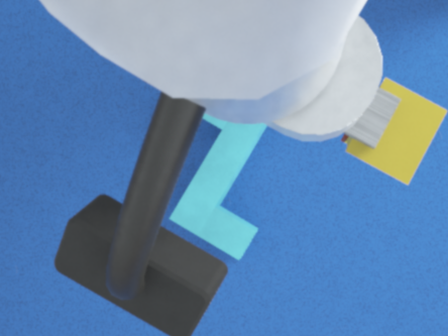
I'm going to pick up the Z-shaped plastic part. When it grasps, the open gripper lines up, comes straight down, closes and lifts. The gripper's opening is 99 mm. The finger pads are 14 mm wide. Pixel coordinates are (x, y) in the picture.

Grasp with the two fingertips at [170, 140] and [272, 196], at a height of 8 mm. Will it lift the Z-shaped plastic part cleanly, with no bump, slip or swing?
Yes
